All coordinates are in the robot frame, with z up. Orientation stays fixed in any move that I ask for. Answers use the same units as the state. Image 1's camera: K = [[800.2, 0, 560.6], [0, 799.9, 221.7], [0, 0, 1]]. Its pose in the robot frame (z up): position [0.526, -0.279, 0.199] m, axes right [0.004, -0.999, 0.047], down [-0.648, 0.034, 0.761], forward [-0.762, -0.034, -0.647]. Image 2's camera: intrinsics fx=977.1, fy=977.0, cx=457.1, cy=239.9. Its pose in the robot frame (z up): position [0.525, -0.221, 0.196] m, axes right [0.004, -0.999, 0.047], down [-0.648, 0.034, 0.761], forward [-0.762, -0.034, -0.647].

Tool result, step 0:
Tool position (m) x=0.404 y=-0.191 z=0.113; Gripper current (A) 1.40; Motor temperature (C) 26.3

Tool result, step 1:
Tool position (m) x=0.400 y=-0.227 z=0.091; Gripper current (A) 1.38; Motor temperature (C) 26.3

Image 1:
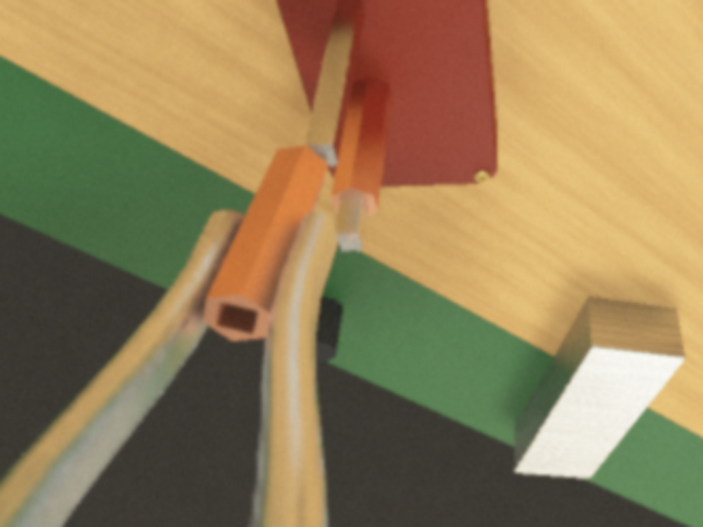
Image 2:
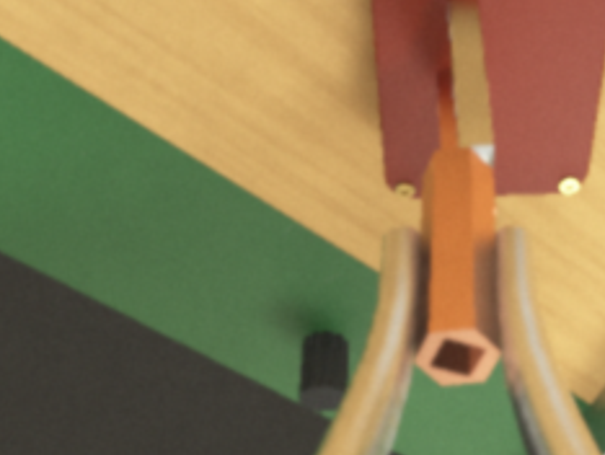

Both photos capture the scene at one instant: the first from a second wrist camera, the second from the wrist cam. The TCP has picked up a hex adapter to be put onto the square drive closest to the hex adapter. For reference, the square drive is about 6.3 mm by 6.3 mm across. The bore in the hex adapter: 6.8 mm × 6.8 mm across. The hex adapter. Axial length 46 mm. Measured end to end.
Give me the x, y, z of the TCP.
x=0.400 y=-0.227 z=0.091
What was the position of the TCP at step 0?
x=0.404 y=-0.191 z=0.113
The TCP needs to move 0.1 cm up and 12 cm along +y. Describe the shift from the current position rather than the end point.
x=0.000 y=0.120 z=0.001
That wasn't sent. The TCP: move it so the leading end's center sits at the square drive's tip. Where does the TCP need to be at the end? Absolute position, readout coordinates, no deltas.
x=0.399 y=-0.231 z=0.088
